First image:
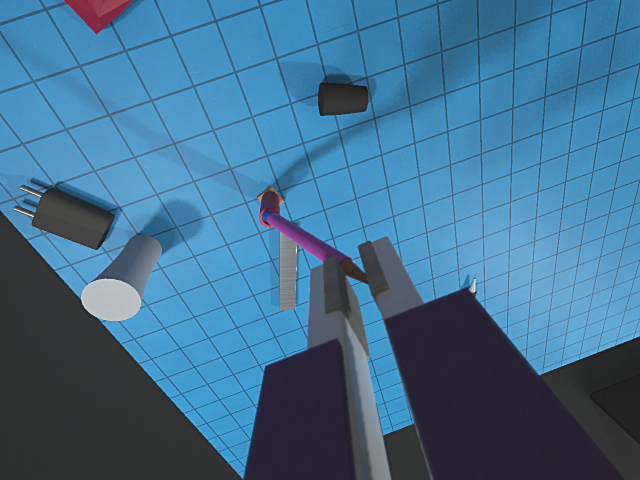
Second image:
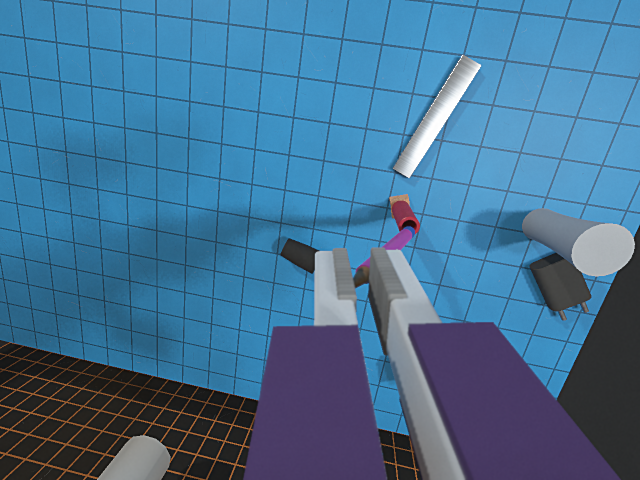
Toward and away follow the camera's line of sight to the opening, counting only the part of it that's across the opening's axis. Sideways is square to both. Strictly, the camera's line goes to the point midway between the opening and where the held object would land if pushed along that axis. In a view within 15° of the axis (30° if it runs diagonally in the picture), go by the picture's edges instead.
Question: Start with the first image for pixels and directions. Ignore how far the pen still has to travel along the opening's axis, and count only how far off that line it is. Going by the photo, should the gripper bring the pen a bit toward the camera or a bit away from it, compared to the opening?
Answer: A bit away from the camera, 2.9 mm.
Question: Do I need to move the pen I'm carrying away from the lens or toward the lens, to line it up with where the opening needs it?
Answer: I need to move it away from the lens.
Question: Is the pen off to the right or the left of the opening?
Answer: It's off to the left.
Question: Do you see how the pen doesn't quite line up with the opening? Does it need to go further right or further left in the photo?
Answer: It needs to go further right.
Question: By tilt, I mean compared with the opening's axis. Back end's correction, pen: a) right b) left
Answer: b
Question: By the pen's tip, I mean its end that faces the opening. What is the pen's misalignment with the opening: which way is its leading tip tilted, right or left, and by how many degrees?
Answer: Left, 21 degrees
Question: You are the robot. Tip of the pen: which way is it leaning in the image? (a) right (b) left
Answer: b
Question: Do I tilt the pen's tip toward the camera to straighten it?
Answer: Yes.
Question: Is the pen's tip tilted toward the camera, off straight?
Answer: No.
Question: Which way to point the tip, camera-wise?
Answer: Toward the camera.
